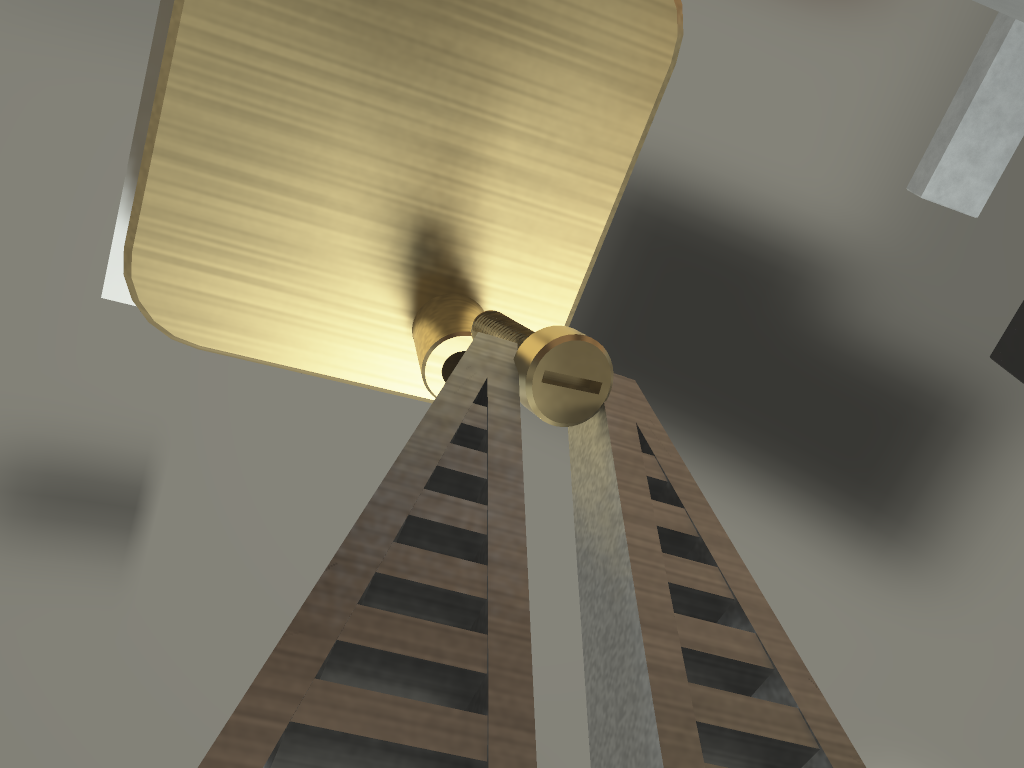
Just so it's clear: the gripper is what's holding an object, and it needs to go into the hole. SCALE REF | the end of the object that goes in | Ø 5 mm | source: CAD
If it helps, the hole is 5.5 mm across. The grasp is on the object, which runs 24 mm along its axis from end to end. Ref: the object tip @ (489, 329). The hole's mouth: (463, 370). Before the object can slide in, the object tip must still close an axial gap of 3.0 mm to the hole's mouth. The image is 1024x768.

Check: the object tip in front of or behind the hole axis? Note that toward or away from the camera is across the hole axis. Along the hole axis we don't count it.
in front
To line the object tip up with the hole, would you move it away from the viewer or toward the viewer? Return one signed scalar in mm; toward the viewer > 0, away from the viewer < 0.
-5.7
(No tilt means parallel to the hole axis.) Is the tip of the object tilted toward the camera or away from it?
away
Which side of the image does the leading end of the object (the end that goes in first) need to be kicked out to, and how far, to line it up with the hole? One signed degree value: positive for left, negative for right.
-13°
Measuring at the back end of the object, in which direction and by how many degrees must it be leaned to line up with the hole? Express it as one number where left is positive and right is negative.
+13°
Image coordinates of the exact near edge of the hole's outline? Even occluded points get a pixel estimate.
(456, 352)
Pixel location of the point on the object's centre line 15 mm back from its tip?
(536, 359)
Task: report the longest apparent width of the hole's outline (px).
43 px
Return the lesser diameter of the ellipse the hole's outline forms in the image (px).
38 px
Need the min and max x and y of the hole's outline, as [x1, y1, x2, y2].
[441, 351, 484, 389]
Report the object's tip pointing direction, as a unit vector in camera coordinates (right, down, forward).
[-0.35, -0.26, 0.90]
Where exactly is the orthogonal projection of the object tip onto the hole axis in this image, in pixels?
(466, 381)
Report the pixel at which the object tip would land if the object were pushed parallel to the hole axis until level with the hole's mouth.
(485, 319)
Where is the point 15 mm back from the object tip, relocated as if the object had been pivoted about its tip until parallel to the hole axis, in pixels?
(511, 386)
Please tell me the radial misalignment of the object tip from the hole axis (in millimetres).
7.4 mm
